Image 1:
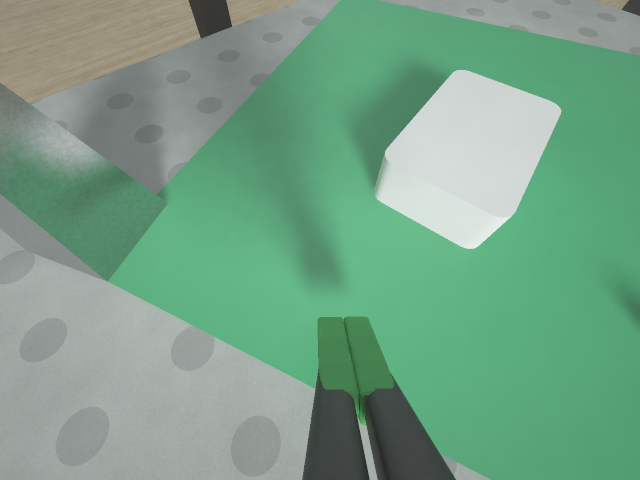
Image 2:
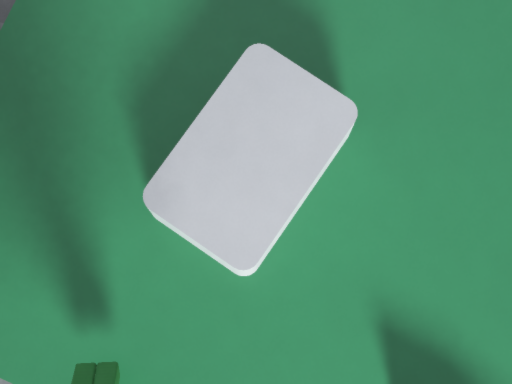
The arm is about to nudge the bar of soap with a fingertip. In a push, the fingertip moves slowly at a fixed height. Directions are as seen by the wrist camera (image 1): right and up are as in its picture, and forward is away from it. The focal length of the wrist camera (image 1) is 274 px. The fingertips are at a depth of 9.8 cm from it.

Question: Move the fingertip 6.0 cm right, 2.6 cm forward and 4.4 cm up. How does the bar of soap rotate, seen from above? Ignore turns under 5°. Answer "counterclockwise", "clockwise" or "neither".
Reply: counterclockwise

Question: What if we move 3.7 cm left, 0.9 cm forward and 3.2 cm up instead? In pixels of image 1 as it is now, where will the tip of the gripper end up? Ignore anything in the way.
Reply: [245, 237]

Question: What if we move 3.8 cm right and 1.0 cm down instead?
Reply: [450, 356]

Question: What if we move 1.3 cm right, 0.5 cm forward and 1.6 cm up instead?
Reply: [375, 280]
